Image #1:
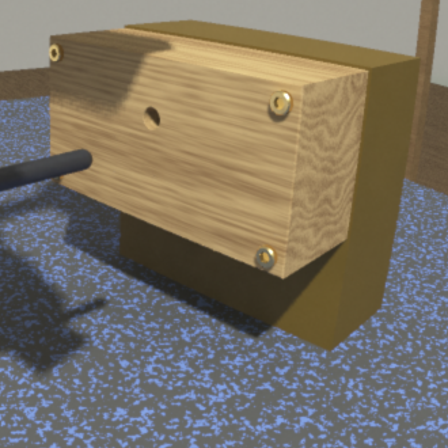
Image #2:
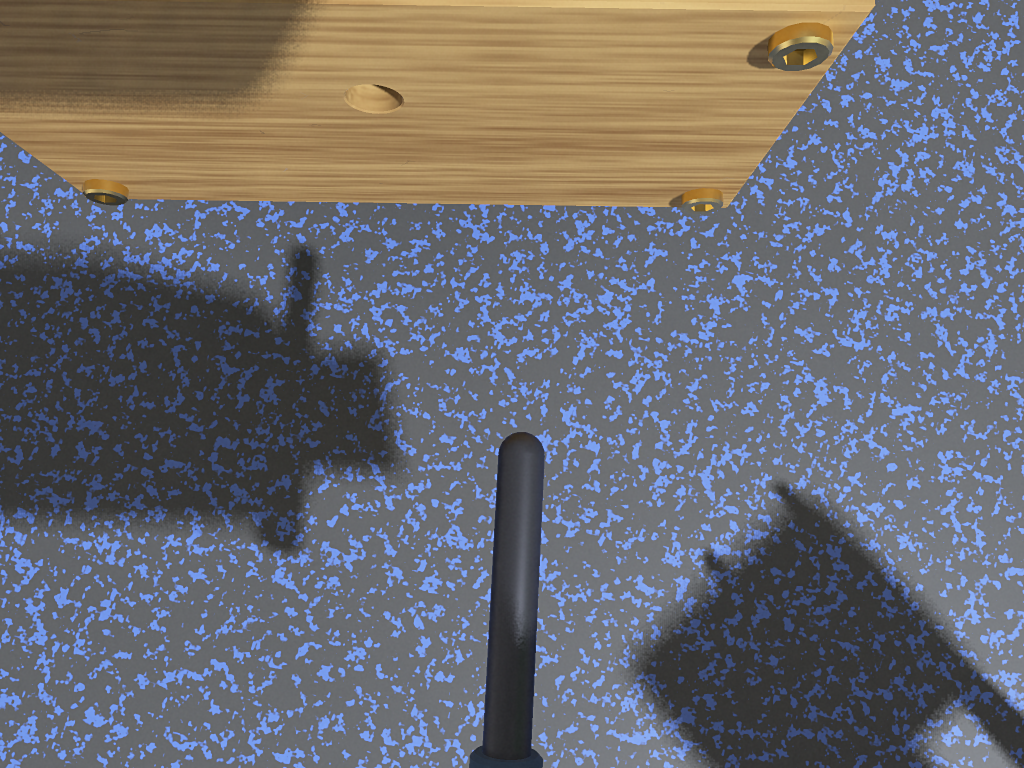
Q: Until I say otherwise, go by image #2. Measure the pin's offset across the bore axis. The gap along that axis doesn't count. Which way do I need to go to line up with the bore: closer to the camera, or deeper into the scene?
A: Deeper into the scene.
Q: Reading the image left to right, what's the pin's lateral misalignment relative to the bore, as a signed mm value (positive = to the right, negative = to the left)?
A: +18.5 mm
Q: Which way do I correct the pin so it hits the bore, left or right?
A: left
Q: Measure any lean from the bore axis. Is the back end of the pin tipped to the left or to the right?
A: left
